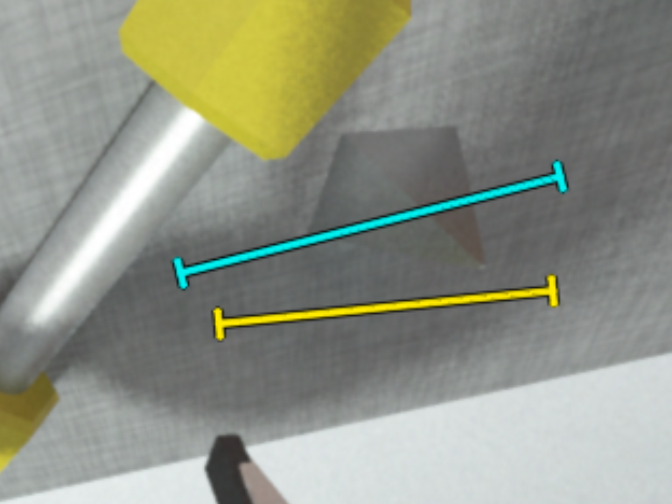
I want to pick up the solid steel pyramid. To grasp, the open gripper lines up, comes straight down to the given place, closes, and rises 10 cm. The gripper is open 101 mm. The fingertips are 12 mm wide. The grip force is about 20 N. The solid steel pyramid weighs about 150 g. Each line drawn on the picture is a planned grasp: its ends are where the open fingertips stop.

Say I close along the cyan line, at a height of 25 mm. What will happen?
It's held firmly, and lifts cleanly.
